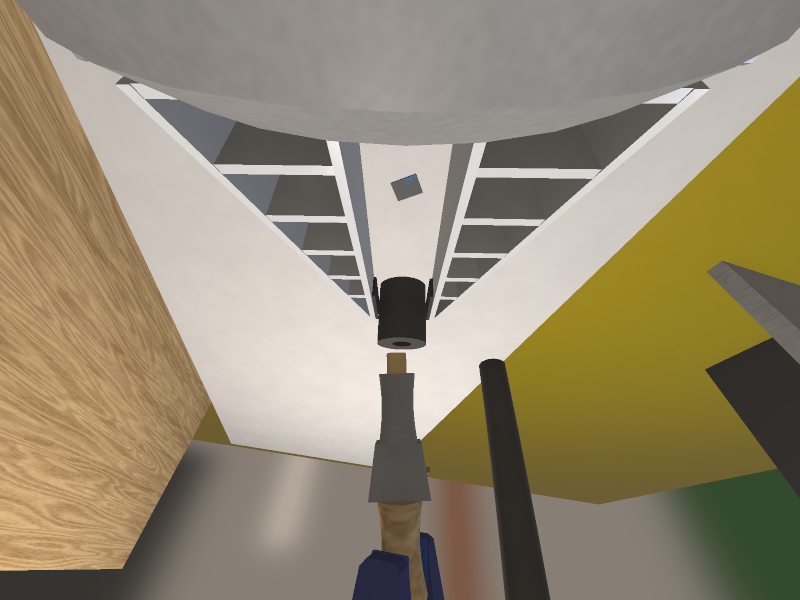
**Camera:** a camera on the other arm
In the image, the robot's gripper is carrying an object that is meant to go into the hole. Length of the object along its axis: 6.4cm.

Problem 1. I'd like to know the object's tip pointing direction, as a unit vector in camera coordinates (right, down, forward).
[-0.02, -0.96, 0.28]
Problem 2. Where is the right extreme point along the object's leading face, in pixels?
(406, 352)
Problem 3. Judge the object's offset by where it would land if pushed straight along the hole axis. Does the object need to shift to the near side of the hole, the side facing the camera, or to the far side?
far
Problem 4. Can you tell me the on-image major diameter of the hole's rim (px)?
19
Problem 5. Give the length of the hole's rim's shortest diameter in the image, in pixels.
5
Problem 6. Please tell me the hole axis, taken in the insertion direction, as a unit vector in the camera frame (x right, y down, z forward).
[0.03, -0.92, 0.39]
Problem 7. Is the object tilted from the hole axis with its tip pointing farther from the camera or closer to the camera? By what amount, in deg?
7° closer
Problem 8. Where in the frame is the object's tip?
(396, 353)
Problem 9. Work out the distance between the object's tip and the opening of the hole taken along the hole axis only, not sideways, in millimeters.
6.4
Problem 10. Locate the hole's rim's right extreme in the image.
(411, 344)
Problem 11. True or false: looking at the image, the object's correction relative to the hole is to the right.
True
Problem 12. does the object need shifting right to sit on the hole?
yes
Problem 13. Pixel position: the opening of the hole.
(401, 344)
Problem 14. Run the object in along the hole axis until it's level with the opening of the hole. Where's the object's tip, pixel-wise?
(396, 334)
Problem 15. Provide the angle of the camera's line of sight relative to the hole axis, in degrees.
76
